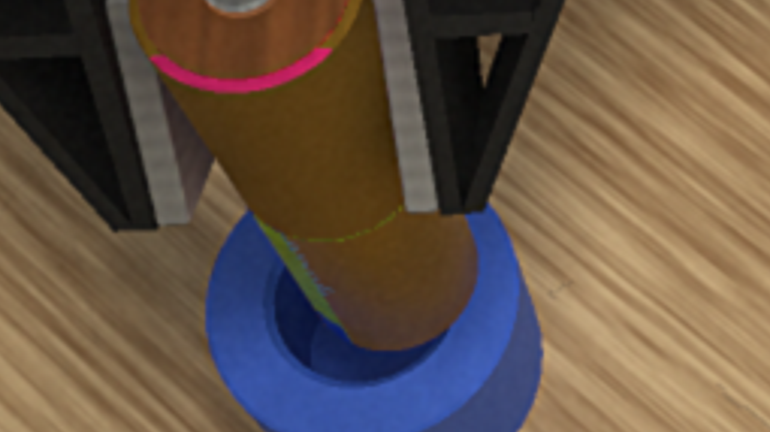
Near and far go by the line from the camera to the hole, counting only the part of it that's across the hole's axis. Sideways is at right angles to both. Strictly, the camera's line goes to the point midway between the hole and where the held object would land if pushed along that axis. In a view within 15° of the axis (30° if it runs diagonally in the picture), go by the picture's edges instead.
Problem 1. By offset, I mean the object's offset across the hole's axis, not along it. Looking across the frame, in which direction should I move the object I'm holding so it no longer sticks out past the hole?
To the left.
